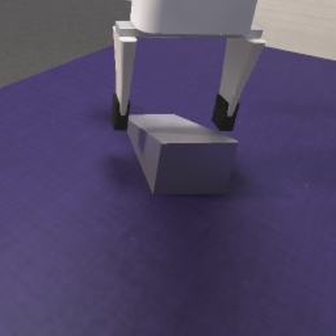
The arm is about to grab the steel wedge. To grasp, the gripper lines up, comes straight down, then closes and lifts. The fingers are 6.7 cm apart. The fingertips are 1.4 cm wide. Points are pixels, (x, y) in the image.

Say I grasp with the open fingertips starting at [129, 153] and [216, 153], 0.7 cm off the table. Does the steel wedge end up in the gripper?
Yes
